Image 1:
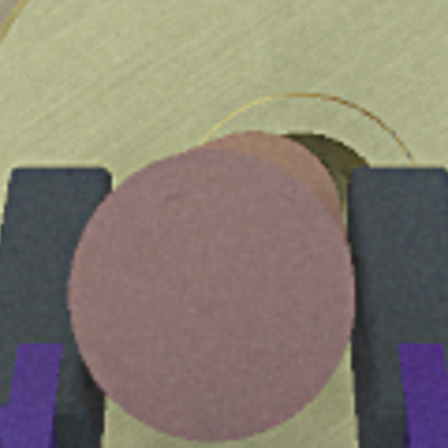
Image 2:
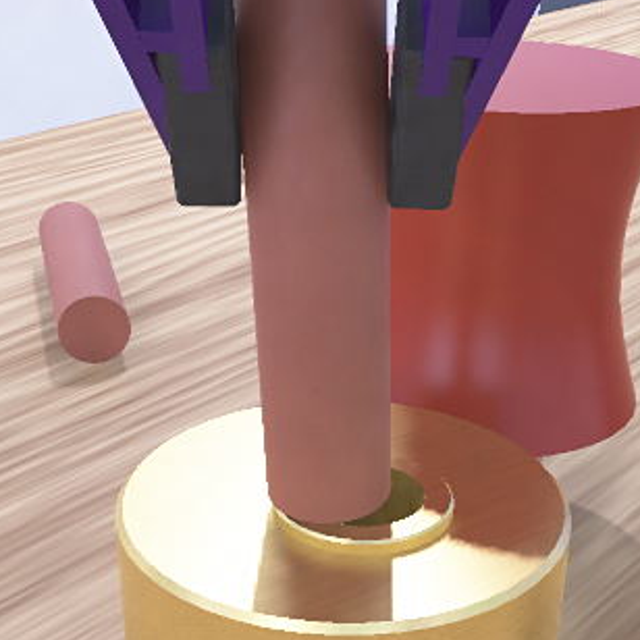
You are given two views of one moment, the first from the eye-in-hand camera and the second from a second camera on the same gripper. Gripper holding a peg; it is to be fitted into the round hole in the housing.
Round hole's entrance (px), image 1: (301, 222)
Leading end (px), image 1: (253, 220)
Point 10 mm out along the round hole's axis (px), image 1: (305, 219)
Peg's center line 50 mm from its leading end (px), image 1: (230, 261)
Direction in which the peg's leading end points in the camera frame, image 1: [0.04, 0.13, 0.99]
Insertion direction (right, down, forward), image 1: [0.00, 0.21, 0.98]
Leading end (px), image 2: (329, 486)
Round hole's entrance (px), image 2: (362, 493)
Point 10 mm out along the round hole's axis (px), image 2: (364, 430)
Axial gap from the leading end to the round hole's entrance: 1.0 mm
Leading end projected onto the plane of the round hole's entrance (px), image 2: (329, 493)
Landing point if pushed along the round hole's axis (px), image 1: (253, 220)

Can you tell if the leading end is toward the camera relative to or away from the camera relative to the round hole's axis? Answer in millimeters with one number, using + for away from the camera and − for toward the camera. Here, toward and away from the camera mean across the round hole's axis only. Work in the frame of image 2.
0.0

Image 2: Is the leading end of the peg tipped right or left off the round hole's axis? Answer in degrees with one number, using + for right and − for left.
2

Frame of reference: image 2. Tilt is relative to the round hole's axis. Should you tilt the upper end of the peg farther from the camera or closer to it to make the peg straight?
farther

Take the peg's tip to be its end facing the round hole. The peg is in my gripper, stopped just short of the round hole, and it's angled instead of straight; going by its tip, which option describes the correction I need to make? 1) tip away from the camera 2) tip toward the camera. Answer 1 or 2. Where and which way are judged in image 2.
2
